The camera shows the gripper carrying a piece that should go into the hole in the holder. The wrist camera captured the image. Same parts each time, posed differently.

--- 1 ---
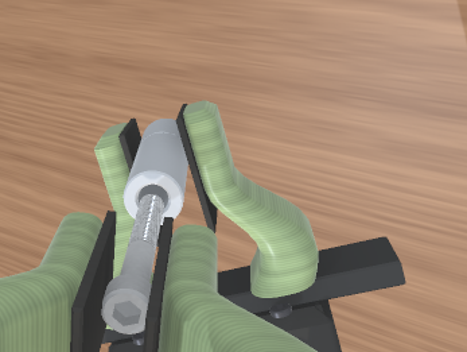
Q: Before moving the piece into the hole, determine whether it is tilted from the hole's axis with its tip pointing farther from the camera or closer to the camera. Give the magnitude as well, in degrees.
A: 0.0 degrees
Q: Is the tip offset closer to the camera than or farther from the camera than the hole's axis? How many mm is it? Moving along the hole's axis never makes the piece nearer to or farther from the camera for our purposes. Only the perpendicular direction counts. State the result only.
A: 0.0 mm
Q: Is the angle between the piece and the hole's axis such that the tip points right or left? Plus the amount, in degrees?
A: 0.0 degrees
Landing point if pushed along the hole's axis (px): (153, 199)

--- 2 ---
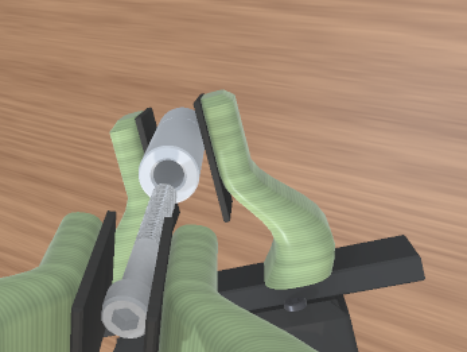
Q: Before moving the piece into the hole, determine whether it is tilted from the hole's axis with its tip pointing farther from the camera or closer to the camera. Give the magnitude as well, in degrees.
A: Closer, 9.8 degrees
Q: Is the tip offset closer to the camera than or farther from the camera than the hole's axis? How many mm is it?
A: Farther, 2.9 mm
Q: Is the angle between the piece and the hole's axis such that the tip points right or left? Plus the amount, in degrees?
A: Right, 0.2 degrees
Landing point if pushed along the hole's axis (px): (166, 189)

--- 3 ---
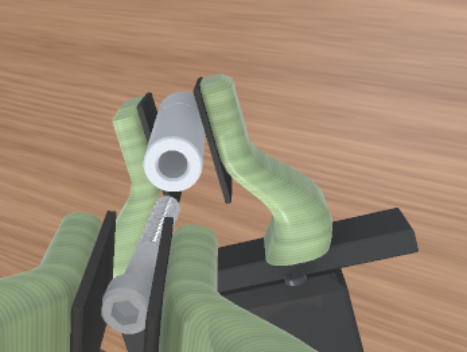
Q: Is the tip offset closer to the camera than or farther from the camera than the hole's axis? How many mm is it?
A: Farther, 5.5 mm
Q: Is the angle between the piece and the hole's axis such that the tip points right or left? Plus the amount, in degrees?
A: Right, 5.1 degrees
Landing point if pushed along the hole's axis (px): (170, 190)

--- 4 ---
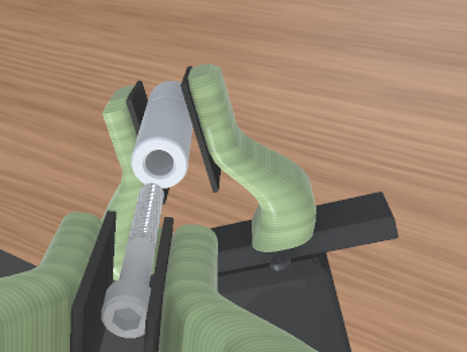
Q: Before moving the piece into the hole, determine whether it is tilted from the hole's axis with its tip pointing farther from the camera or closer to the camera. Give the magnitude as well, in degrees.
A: Farther, 0.2 degrees
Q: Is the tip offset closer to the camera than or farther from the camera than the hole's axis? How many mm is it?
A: Farther, 0.3 mm
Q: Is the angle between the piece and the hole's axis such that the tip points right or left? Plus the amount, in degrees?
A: Left, 0.3 degrees
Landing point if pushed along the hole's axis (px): (157, 164)
